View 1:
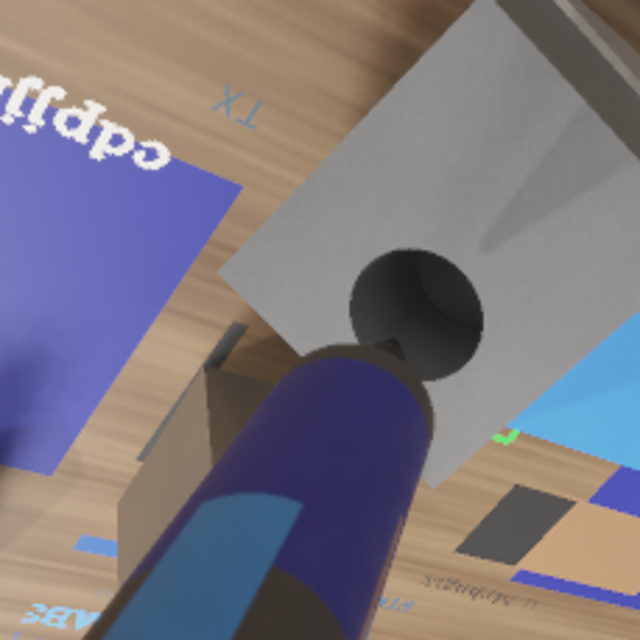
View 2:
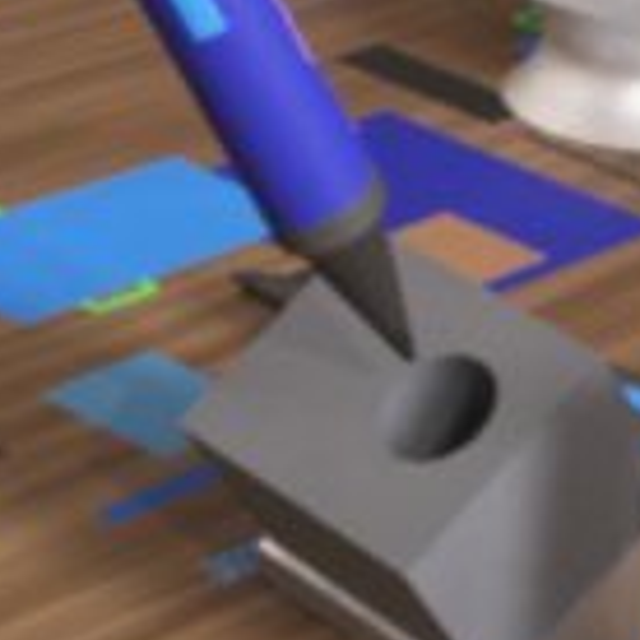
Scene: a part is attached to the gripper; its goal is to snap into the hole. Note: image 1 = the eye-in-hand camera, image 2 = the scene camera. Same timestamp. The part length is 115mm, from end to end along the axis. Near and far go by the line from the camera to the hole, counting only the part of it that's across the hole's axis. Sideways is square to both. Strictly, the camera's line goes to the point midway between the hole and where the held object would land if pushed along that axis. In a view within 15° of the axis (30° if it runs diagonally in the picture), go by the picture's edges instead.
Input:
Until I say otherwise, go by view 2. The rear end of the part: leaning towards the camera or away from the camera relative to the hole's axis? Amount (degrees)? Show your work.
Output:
If it were straight, the part would be seen about 45° from end-on
It's seen about 56° from end-on
Its rear end leans 56 - 45 = 11° away from the camera, so its leading end points towards the camera
So: away, 11 degrees
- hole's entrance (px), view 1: (416, 316)
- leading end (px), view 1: (392, 344)
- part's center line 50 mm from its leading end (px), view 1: (318, 487)
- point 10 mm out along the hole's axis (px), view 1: (393, 335)
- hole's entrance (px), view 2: (438, 408)
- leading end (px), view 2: (411, 359)
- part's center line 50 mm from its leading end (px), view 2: (276, 118)
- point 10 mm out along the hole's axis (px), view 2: (412, 371)
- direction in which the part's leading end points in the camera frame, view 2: [0.36, 0.78, 0.51]
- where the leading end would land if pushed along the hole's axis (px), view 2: (442, 403)
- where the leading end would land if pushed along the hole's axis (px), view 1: (420, 321)
